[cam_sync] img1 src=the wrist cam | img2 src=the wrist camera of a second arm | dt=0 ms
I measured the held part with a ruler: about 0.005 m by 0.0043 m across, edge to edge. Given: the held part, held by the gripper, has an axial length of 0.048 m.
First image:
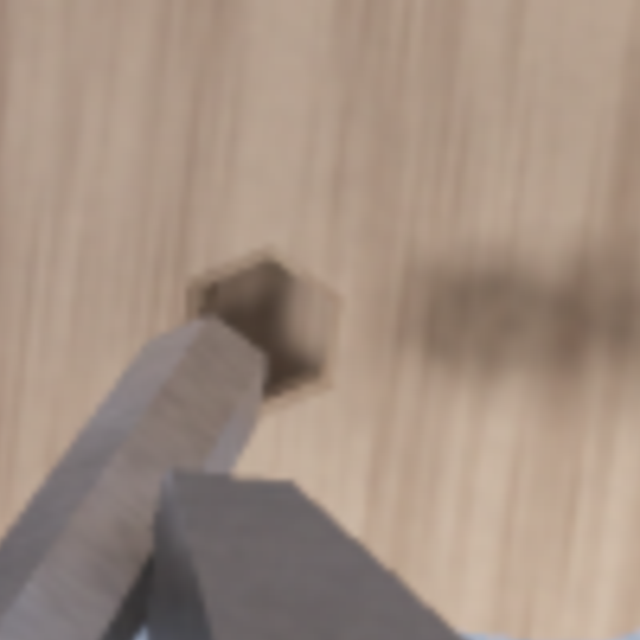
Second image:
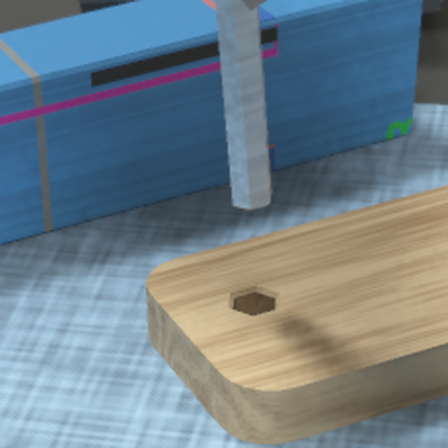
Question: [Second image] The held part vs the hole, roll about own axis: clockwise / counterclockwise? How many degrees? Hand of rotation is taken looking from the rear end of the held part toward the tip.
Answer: clockwise, 1°
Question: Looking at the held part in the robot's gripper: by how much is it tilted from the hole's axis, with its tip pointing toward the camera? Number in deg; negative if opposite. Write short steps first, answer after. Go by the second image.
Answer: If it were straight, the held part would be seen about 62° from end-on
It's seen about 60° from end-on
Its rear end leans 62 - 60 = 2° toward the camera, so its tip points away from the camera
So: -2
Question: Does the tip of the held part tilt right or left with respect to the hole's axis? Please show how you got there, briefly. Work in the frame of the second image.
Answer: Tip at (252, 201)
20 mm back along its center line: (239, 38)
If it were straight, that would be at (254, 34)
The difference has a component of 14.7 px left
At about 9.32 px/mm, that's 14.7 / 9.32 = 1.6 mm
Its rear end leans asin(1.6 / 20) = 5° that way, so its tip points right
So: right
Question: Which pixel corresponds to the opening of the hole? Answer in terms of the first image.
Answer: (261, 333)
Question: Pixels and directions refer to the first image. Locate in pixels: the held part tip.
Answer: (204, 380)
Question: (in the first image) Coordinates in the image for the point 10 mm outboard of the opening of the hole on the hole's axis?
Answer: (231, 365)
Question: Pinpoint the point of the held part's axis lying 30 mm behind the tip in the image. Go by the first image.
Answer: (62, 599)
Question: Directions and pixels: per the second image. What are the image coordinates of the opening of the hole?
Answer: (254, 300)
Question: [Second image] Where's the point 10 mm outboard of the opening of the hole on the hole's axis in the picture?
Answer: (255, 227)
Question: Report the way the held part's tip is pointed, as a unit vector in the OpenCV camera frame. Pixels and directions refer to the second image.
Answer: [0.17, 0.74, 0.66]
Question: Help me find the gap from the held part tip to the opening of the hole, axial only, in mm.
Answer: 13.2 mm
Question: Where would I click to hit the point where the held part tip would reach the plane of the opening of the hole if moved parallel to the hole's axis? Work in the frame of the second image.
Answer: (251, 298)
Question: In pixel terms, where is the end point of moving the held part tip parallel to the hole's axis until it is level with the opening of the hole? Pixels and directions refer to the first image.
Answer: (246, 335)
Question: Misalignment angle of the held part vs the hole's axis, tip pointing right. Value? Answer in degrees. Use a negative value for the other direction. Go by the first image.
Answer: +1
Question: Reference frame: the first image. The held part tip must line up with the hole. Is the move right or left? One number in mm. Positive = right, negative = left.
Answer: +0.6
